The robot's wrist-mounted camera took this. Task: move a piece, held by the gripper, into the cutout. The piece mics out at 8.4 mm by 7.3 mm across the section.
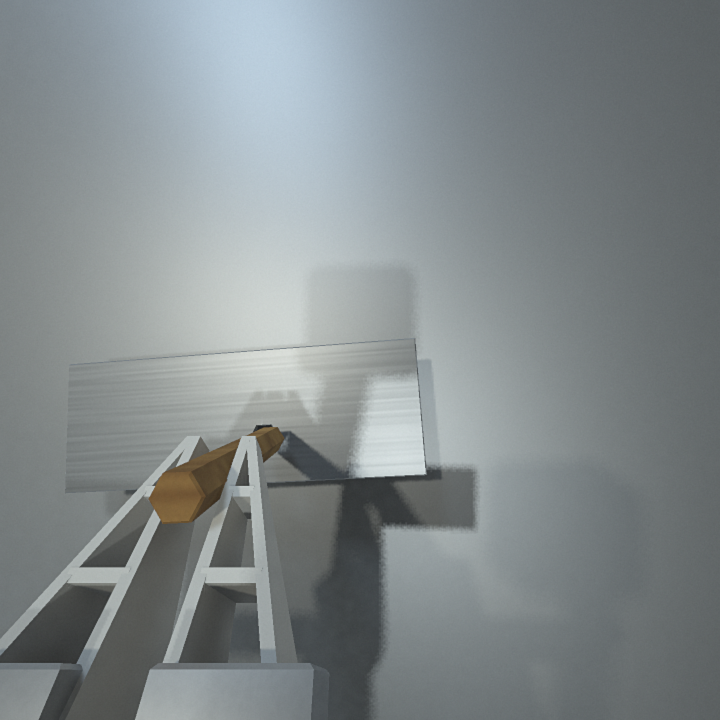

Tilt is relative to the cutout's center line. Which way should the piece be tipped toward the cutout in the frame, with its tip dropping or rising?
dropping
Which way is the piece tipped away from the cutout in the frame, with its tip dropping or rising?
rising
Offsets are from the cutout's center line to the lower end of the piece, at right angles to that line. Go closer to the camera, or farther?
Farther.
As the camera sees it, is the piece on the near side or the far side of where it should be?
the near side
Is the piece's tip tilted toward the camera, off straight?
No.
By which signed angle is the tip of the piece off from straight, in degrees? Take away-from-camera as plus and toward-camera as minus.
+3°
